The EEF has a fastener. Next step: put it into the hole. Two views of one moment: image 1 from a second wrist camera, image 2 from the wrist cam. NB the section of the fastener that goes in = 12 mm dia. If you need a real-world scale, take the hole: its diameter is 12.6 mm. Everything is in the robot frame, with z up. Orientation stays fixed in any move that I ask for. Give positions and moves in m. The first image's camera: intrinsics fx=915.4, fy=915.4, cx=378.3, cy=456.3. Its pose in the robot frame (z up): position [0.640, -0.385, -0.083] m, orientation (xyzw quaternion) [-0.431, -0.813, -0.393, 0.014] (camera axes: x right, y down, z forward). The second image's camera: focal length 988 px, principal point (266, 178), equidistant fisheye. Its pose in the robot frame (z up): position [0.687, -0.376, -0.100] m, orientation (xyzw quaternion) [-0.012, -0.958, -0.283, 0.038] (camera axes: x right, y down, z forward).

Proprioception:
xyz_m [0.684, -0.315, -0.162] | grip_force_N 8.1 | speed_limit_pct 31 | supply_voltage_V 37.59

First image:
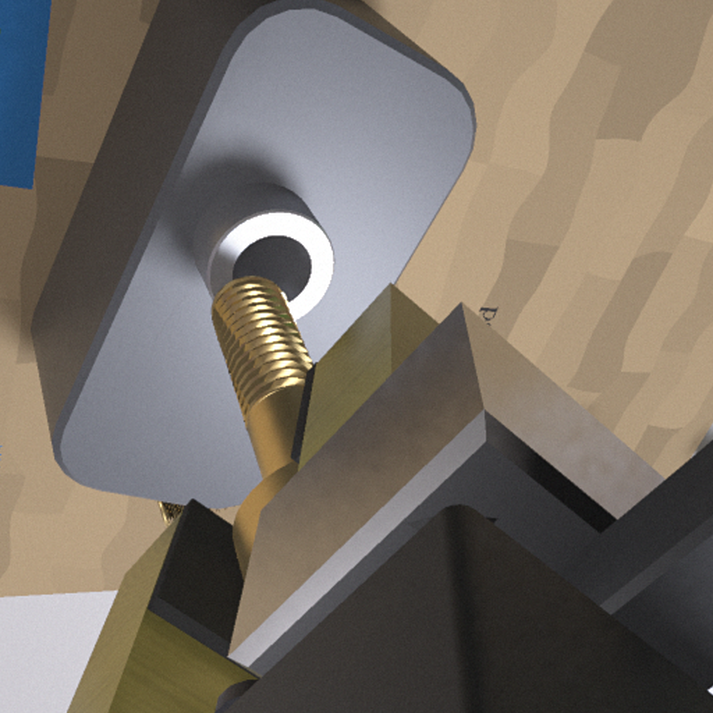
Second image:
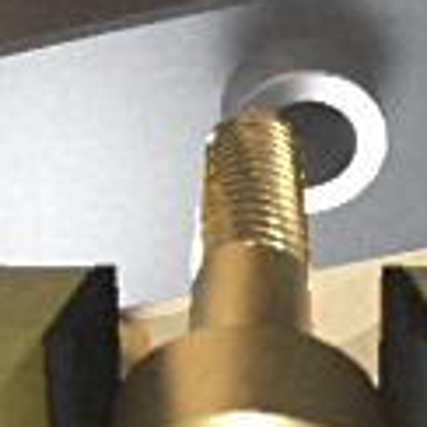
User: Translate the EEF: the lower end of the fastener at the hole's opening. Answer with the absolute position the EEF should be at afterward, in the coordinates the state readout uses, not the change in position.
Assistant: [0.677, -0.315, -0.163]
